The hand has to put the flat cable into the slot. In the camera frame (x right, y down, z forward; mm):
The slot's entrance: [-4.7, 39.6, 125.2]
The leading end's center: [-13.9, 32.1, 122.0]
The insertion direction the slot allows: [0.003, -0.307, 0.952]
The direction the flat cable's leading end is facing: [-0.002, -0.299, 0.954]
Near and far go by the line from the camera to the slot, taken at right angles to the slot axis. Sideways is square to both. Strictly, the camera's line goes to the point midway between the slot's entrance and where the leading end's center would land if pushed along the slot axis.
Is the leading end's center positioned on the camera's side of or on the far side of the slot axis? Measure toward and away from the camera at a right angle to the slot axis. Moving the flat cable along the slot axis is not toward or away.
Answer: camera's side
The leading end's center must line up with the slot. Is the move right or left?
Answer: right
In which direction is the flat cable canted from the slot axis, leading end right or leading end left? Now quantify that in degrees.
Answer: 0°
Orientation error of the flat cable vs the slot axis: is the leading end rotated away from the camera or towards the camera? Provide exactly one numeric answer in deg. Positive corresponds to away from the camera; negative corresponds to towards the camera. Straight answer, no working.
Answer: 0
